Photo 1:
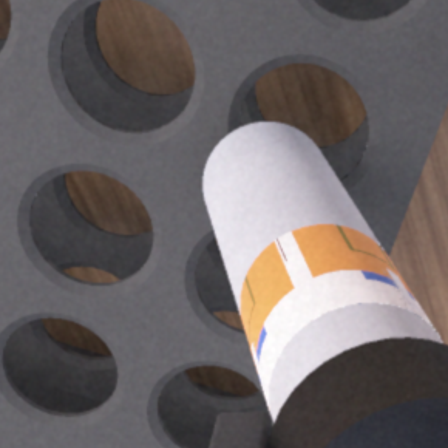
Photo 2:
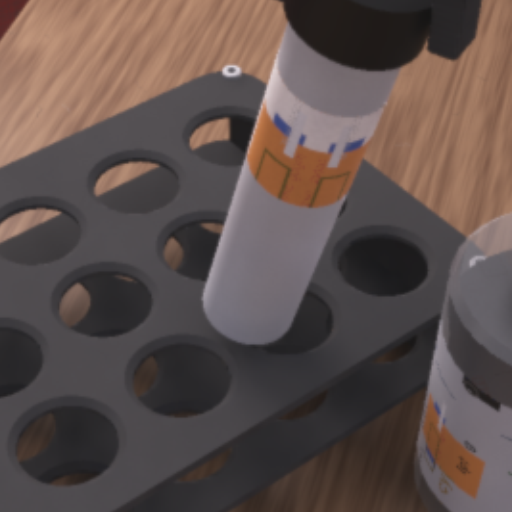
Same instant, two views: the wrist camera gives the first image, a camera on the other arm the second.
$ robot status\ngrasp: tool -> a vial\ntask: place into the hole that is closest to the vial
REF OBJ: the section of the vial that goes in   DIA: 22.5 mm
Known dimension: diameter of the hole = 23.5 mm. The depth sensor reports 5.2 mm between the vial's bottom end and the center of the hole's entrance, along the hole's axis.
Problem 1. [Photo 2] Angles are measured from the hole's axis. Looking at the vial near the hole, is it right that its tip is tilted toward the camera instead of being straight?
No
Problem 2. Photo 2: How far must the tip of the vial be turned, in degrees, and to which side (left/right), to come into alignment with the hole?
13 degrees, right
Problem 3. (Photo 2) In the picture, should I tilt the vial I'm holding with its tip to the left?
No
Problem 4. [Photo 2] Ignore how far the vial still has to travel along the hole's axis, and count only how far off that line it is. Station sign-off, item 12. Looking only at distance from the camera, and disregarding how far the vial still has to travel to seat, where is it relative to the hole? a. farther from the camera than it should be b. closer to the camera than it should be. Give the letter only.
b
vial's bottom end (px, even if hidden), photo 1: (265,182)
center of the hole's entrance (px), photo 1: (303,131)
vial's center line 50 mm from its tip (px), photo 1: (321,301)
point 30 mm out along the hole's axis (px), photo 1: (289,190)
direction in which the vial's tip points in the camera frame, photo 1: [-0.25, -0.50, 0.83]
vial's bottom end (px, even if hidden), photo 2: (247,308)
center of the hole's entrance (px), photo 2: (286,315)
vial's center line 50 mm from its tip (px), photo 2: (301,162)
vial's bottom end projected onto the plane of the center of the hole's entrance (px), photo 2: (247,323)
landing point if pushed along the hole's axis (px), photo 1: (268,172)
